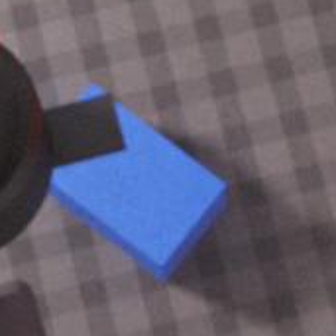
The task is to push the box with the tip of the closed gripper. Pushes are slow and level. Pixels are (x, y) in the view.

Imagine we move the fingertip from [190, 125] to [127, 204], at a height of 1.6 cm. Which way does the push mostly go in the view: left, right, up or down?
down

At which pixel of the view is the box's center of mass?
[128, 184]

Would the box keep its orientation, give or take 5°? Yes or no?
No
